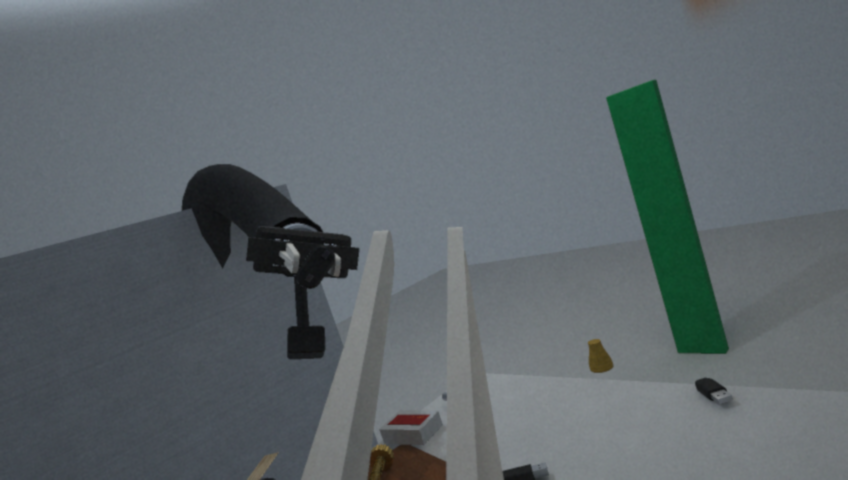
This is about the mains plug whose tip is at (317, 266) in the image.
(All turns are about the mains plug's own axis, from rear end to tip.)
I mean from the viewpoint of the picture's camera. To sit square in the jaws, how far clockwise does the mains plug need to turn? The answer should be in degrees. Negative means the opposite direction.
-29.5
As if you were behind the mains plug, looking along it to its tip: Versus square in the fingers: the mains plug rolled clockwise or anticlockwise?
Anticlockwise
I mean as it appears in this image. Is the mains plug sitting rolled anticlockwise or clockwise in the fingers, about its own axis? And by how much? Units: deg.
29.5° clockwise
